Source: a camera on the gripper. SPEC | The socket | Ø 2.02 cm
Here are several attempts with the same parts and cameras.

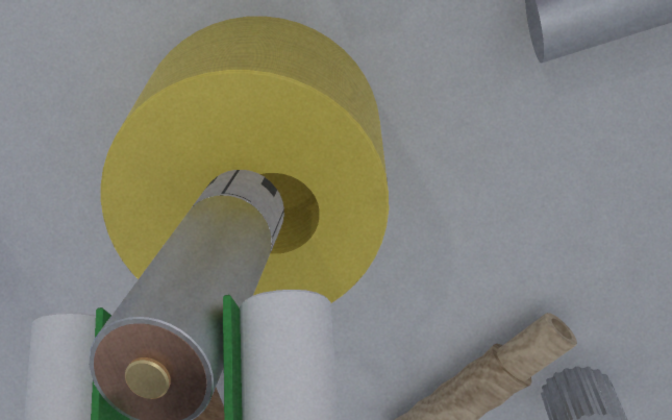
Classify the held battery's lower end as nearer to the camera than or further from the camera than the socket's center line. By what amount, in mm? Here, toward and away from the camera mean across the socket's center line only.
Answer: Nearer, 0.9 mm

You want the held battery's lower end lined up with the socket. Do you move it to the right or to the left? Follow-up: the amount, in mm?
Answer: Right, 6.7 mm

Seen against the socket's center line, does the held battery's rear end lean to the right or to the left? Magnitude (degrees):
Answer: Left, 6.6°

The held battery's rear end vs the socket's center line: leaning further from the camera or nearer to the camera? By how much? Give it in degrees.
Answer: Nearer, 7.6°

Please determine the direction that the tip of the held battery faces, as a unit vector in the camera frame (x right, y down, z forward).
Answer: [0.27, -0.48, 0.83]

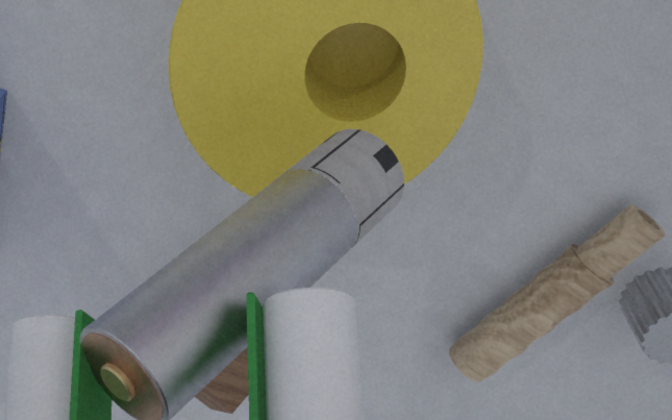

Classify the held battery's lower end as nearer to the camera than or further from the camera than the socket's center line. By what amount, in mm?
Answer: Further, 12.0 mm

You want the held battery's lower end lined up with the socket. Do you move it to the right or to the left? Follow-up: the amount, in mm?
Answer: Left, 0.3 mm

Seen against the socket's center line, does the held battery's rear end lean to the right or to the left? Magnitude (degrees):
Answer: Left, 33.3°

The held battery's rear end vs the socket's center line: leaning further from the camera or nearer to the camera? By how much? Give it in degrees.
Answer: Further, 1.9°

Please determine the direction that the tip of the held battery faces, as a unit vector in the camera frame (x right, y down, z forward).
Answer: [0.67, -0.56, 0.49]

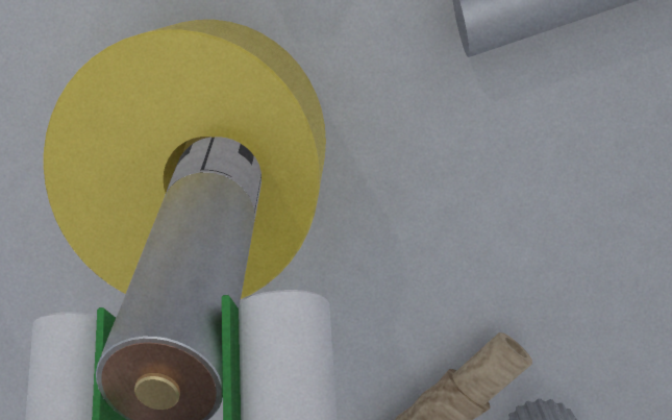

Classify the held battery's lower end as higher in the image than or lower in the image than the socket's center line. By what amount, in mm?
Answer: Higher, 2.8 mm

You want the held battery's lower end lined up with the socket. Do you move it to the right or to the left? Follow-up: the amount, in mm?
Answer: Left, 3.5 mm

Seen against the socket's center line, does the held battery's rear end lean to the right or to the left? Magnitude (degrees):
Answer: Right, 2.4°

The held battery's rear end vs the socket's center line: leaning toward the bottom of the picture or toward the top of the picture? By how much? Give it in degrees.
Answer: Down, 12.1°

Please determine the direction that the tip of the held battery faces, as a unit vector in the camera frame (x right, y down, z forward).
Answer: [0.17, -0.61, 0.77]

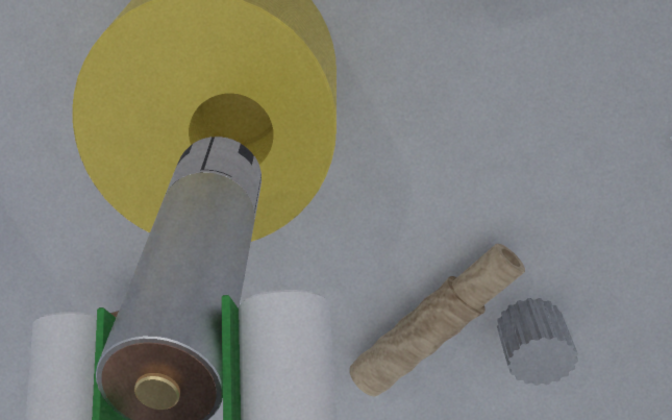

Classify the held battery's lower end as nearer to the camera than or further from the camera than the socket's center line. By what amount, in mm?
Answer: 0.0 mm

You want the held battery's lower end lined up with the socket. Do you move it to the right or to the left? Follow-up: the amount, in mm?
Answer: 0.0 mm

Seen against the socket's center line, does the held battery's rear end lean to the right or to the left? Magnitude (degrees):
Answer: 0.0°

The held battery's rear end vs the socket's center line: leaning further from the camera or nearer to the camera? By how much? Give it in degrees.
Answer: 0.0°

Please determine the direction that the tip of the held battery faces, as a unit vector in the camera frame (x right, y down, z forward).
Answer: [0.17, -0.61, 0.77]

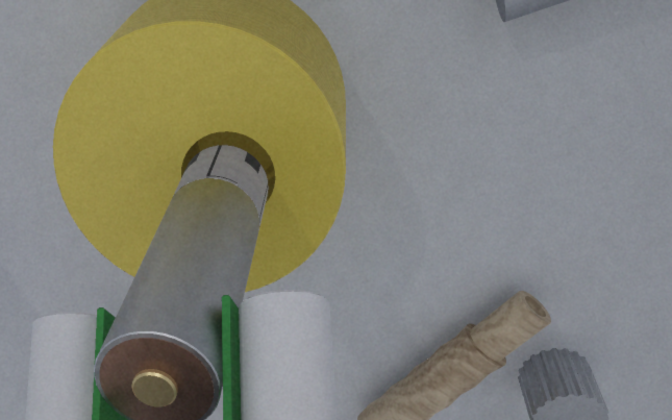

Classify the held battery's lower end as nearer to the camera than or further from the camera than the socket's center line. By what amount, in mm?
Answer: Further, 1.9 mm

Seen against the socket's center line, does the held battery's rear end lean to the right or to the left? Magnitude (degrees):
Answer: Left, 1.2°

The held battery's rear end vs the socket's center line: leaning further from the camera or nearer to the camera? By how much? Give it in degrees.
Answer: Nearer, 1.0°

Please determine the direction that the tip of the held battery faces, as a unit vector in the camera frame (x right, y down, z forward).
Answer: [0.20, -0.58, 0.79]

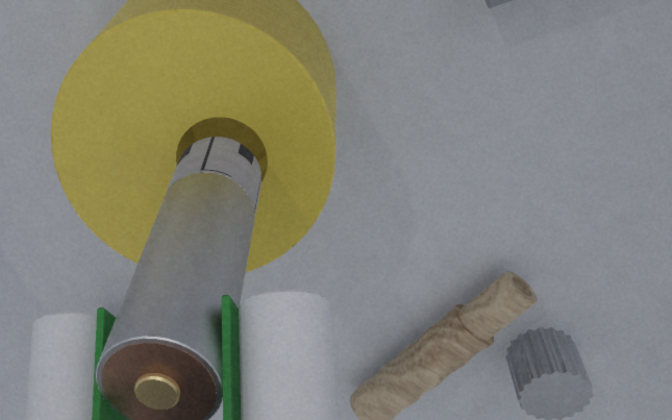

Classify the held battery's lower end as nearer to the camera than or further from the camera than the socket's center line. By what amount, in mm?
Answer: Further, 0.6 mm

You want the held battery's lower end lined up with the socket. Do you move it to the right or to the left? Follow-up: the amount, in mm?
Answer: Left, 0.4 mm

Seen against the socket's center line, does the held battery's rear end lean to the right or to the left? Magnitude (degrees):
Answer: Right, 0.1°

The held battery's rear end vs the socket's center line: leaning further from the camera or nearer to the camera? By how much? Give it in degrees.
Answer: Nearer, 0.1°

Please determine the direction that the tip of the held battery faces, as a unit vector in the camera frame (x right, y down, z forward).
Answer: [0.17, -0.61, 0.77]
